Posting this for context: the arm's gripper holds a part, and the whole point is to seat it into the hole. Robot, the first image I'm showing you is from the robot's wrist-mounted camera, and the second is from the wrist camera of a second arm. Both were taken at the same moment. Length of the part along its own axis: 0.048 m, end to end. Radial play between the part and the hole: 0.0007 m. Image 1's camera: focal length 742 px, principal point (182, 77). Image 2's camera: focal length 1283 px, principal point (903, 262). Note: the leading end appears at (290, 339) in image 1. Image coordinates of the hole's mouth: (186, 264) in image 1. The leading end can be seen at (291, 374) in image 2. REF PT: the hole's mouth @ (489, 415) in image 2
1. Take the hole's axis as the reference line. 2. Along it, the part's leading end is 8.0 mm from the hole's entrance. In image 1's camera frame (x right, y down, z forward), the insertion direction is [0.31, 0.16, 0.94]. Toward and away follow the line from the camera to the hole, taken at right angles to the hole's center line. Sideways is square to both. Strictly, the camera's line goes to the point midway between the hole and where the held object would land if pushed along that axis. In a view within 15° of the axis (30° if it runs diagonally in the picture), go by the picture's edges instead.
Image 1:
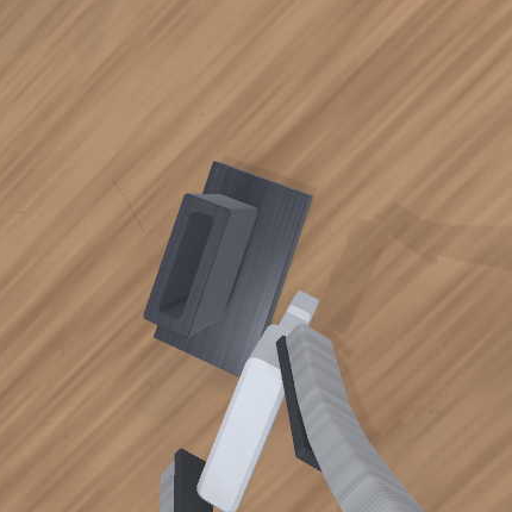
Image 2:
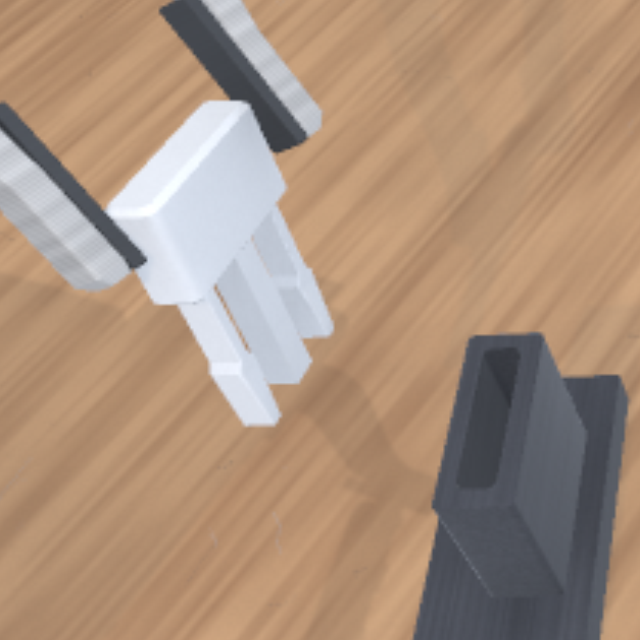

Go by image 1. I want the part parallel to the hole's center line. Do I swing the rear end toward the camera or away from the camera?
Toward
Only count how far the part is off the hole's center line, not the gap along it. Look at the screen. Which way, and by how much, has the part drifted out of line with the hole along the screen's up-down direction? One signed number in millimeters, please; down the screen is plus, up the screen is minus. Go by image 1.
+28.9 mm
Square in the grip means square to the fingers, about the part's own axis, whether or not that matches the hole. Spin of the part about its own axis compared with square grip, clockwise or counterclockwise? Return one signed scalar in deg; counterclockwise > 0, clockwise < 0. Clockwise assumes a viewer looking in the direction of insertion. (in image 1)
18
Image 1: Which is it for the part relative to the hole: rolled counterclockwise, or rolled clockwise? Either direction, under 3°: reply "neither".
Clockwise
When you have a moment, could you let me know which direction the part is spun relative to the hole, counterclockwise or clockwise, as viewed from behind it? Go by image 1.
Clockwise
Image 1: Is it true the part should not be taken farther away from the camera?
No
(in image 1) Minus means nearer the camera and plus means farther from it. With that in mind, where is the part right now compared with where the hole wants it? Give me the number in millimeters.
-18.6 mm
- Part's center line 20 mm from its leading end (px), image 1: (272, 374)
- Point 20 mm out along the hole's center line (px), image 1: (162, 270)
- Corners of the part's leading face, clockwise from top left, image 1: (298, 289), (319, 300), (283, 387), (263, 377)
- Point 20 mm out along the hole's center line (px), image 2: (455, 352)
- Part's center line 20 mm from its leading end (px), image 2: (247, 287)
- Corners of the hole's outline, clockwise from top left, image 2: (483, 349), (521, 347), (495, 487), (454, 489)
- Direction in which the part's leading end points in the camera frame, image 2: [0.07, 0.78, 0.62]
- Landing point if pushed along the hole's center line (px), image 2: (309, 398)
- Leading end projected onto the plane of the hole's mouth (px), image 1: (296, 333)
